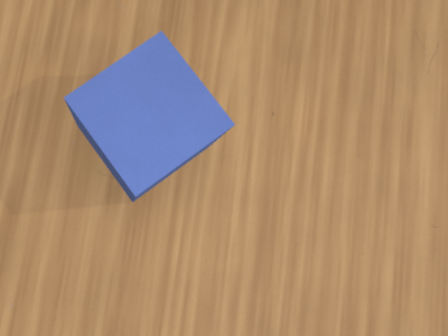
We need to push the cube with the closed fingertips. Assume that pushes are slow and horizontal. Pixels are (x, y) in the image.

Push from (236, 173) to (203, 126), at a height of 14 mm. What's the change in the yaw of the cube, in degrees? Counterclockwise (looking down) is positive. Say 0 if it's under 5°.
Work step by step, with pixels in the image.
In the image, it goes mostly up.
The center of mass is at (145, 125). Projected to the push's height, it's at (144, 129).
The push's line passes right of the center of mass.
Pushing up, right of the center of mass, turns it counterclockwise.
Answer: 27
